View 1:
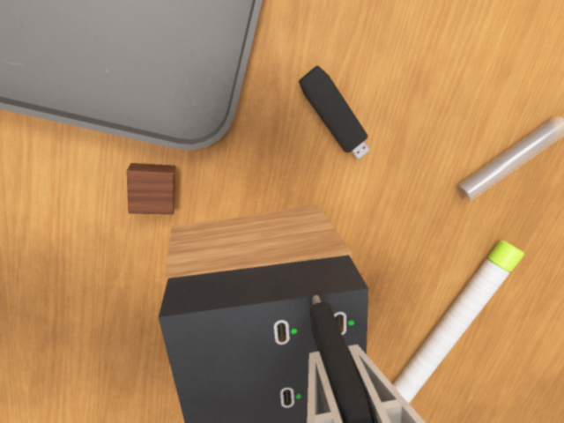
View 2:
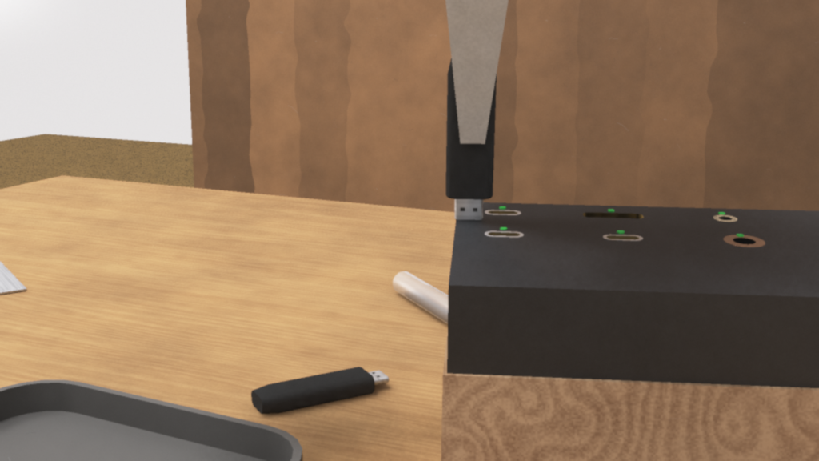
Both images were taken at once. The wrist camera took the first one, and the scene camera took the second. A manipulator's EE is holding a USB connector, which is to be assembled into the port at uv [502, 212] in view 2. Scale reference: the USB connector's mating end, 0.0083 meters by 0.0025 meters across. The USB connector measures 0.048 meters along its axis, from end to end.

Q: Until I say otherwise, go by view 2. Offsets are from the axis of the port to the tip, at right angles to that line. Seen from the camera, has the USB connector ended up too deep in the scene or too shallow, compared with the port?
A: Too shallow

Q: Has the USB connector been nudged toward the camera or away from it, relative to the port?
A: Toward it

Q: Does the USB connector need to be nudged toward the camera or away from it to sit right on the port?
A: Away from it

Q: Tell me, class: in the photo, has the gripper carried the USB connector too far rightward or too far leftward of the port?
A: It has carried it too far leftward.

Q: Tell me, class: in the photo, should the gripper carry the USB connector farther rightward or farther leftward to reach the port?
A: It should carry it farther rightward.
